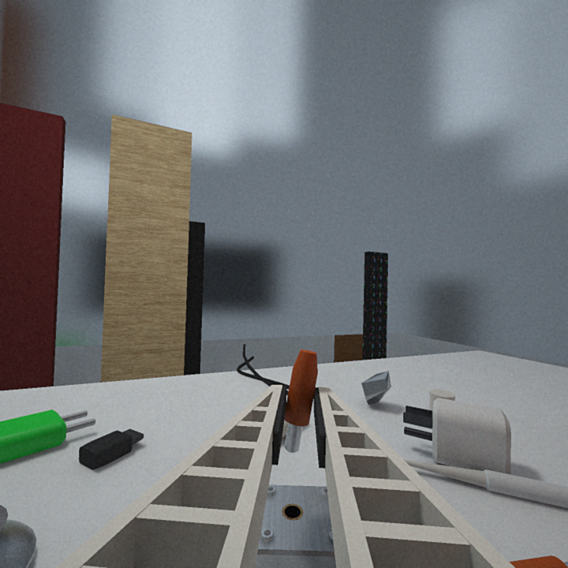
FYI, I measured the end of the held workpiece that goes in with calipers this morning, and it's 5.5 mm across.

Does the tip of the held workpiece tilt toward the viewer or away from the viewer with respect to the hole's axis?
Toward
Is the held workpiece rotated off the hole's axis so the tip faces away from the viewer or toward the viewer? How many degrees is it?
3 deg toward
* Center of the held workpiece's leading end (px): (291, 450)
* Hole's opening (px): (292, 511)
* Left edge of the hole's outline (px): (284, 511)
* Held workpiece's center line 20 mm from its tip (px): (300, 396)
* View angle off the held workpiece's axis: 65 deg
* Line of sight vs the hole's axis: 53 deg
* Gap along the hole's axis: 23.2 mm
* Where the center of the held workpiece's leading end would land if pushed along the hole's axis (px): (289, 514)
